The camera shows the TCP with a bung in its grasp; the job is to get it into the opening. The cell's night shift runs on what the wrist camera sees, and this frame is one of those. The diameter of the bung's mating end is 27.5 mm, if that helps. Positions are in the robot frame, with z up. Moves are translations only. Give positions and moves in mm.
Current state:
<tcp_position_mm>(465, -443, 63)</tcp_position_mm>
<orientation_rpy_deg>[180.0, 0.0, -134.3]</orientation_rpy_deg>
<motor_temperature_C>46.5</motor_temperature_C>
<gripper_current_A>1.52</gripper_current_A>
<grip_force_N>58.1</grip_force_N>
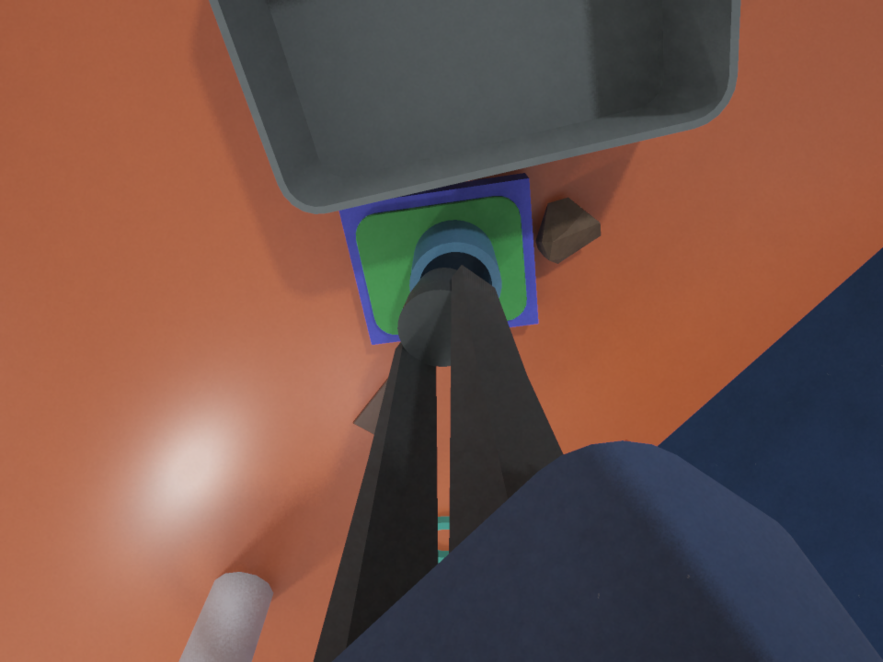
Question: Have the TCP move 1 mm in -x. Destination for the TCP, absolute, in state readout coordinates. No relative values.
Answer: (464, -443, 63)
